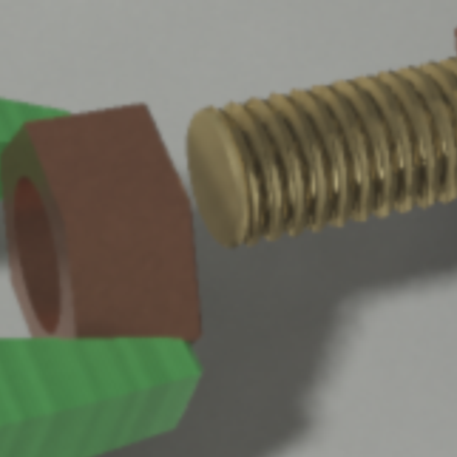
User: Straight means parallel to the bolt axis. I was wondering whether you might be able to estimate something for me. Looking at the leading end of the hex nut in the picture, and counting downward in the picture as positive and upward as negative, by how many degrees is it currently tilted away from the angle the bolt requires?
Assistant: +2°
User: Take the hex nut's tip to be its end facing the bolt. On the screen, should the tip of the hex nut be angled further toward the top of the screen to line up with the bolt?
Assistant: Yes
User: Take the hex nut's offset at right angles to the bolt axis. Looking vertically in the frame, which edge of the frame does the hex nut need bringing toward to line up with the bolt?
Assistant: The top edge
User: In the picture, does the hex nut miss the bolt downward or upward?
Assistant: It misses downward in the picture.
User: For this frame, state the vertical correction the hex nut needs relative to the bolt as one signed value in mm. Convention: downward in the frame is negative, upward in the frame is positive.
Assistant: +2.8 mm
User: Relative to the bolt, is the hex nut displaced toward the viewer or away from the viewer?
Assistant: Toward the viewer
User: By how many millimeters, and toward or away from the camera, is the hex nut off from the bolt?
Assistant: 1.5 mm toward the camera.
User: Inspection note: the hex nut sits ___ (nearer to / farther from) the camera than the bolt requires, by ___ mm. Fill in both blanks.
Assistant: Nearer to, 1.5 mm
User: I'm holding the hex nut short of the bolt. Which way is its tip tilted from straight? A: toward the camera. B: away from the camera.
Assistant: A
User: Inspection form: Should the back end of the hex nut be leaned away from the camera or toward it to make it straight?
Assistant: The back end should be leaned 2° toward the camera.
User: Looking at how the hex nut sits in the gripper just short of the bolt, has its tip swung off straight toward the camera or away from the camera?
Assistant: Its tip has swung 2° toward the camera.
